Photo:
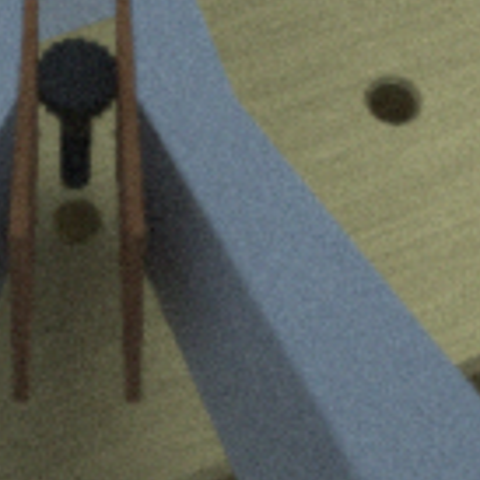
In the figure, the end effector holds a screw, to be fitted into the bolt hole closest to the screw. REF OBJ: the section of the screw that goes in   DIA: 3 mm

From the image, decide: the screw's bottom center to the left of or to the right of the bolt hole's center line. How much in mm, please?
left, 0.2 mm
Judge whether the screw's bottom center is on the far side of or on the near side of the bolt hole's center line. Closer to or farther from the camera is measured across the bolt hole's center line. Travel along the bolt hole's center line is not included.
far side
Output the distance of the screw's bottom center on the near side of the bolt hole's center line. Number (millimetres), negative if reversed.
-3.7
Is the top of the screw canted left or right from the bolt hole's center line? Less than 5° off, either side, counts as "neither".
neither
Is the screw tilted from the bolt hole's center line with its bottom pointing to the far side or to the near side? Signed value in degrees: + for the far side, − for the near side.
0
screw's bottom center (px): x=75, y=176
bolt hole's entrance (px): x=77, y=217
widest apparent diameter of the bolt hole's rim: 48 px
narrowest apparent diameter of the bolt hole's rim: 43 px
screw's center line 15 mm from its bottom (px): x=76, y=95
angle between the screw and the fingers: 58°
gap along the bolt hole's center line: 1.2 mm
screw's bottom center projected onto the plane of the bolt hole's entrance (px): x=75, y=181
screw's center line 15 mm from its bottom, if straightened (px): x=75, y=95
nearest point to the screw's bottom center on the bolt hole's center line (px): x=77, y=211
